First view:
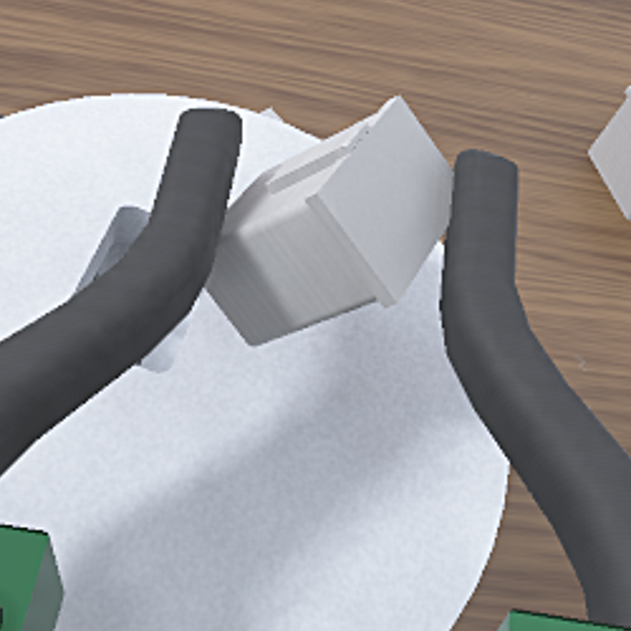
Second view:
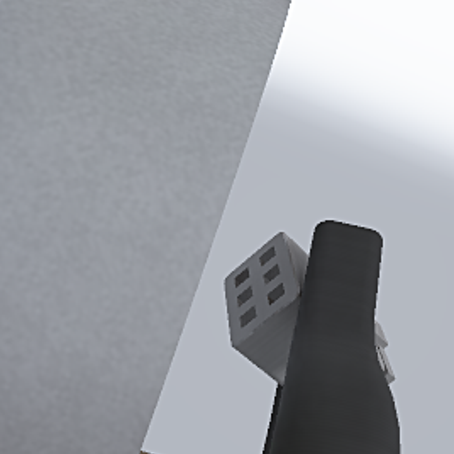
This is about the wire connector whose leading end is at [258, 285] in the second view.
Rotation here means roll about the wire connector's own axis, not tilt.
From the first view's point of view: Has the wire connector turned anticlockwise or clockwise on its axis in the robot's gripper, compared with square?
Clockwise
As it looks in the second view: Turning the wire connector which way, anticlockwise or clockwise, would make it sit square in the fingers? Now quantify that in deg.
26° clockwise
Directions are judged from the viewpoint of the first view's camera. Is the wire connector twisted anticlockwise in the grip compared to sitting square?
No
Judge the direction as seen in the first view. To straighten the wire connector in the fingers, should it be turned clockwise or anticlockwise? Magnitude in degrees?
26° anticlockwise
